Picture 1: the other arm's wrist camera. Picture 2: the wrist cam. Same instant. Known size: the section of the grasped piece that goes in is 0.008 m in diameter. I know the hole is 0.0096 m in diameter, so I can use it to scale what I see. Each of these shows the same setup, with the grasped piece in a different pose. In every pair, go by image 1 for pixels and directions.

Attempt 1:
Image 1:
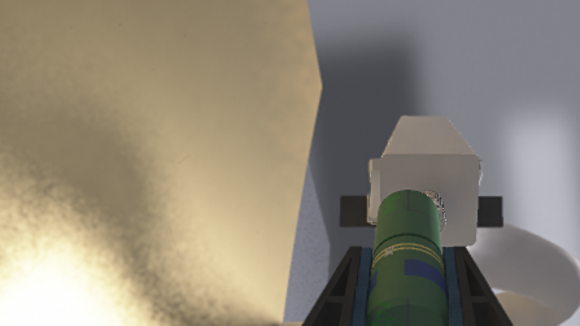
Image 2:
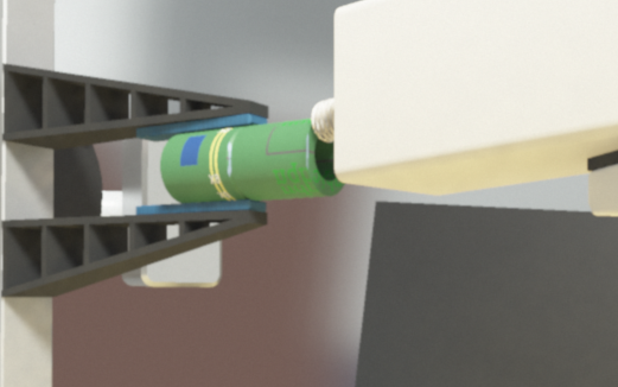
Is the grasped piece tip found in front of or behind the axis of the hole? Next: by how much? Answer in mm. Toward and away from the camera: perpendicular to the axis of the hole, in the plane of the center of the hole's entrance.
3.6 mm behind
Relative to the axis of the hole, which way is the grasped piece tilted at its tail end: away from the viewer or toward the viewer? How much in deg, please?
12.4 deg away
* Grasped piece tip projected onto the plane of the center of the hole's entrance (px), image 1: x=431, y=226
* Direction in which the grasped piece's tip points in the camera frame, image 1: [-0.01, 0.21, -0.98]
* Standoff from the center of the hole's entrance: 1.5 mm

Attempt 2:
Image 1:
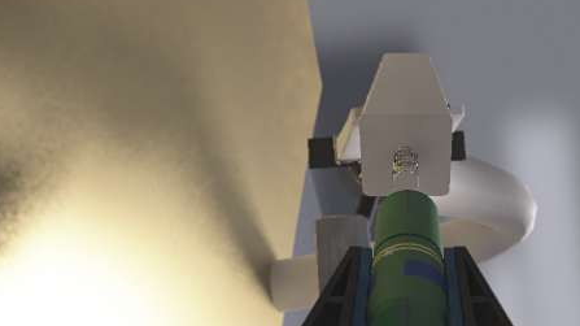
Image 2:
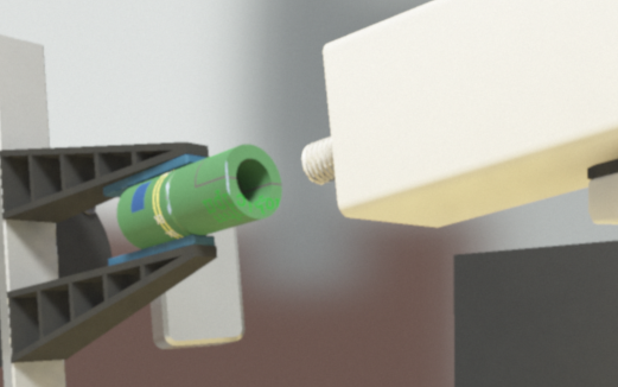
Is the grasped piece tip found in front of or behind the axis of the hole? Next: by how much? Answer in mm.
0.1 mm in front
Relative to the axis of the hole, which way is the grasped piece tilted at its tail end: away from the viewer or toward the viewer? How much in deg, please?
0.0 deg
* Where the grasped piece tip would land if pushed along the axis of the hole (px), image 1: x=405, y=215
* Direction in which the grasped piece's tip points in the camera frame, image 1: [0.00, 0.41, -0.91]
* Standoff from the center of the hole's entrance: 17.3 mm

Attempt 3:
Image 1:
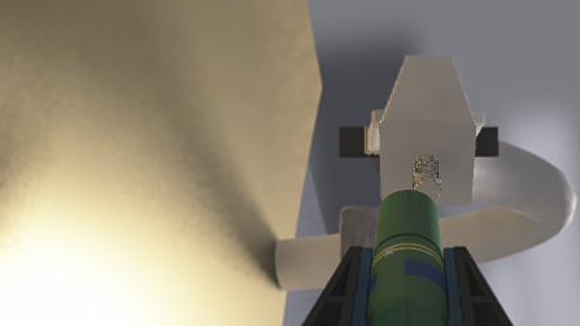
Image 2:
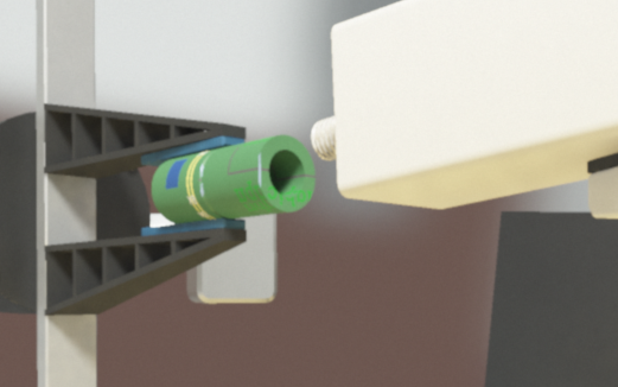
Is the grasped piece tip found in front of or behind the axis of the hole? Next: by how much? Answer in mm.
0.1 mm in front
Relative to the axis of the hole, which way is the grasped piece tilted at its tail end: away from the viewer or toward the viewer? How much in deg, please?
0.0 deg
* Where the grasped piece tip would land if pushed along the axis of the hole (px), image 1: x=427, y=215
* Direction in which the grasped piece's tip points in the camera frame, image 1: [-0.05, 0.42, -0.91]
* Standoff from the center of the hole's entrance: 10.9 mm

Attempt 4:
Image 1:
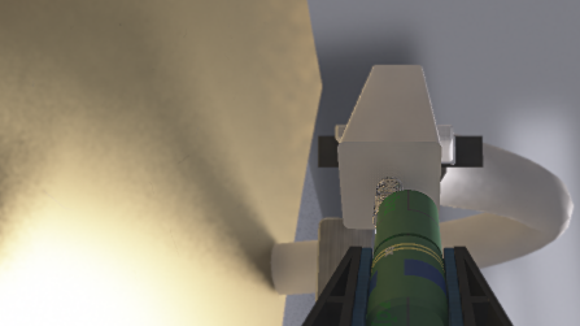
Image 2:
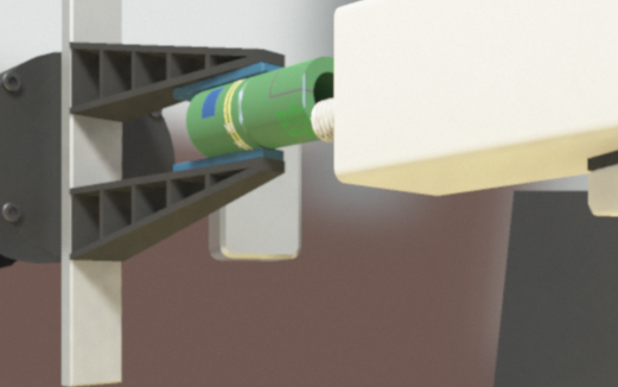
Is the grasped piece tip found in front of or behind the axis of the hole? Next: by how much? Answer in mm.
1.9 mm behind
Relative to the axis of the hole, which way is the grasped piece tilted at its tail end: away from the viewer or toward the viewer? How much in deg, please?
0.0 deg
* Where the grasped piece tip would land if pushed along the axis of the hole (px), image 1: x=387, y=221
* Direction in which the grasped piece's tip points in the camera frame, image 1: [0.00, 0.41, -0.91]
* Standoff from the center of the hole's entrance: 0.2 mm
